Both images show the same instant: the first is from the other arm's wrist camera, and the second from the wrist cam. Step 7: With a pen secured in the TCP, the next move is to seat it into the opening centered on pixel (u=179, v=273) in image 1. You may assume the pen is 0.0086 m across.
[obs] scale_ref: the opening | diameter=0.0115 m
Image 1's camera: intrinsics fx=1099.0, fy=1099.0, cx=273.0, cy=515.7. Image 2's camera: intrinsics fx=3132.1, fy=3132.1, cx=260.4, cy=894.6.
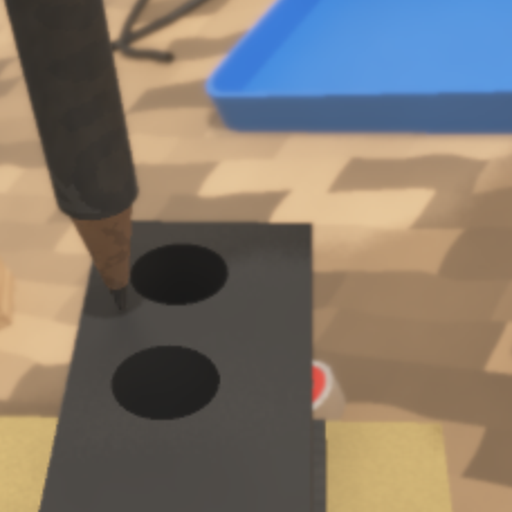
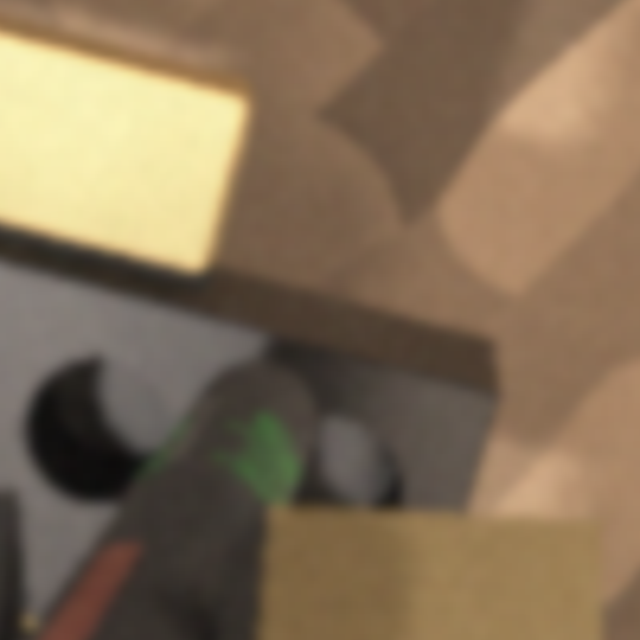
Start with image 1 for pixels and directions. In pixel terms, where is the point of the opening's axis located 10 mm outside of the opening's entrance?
(172, 199)

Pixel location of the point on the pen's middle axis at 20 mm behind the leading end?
(87, 151)

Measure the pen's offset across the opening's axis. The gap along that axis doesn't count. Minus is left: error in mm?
-6.9 mm

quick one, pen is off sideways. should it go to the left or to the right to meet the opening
to the right

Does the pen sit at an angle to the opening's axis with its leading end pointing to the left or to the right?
Right

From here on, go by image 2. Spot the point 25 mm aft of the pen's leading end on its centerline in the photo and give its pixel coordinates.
(246, 436)

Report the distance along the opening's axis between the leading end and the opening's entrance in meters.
0.0002 m

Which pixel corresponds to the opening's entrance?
(329, 493)

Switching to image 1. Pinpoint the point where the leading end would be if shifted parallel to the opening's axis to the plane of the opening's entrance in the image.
(122, 308)

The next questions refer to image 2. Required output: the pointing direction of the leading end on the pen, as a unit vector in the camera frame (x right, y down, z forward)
[0.06, -0.26, 0.96]

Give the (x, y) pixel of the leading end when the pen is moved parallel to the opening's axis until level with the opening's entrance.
(266, 397)

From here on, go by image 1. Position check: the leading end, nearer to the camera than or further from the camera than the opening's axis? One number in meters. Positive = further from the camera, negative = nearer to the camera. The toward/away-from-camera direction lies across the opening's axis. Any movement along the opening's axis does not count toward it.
-0.0054

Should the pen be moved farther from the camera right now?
Yes

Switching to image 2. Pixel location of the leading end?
(266, 398)

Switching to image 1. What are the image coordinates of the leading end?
(122, 307)

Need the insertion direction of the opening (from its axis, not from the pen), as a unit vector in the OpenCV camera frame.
[0.00, 0.64, 0.77]
